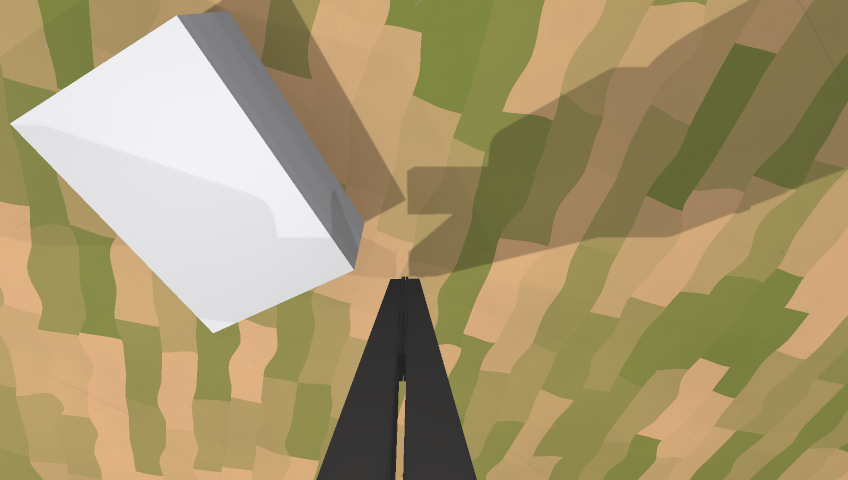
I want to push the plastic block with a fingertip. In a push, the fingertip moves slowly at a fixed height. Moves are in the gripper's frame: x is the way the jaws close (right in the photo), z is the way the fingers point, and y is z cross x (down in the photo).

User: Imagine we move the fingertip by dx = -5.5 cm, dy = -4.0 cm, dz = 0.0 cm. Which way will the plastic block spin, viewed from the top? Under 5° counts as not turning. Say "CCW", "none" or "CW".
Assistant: none
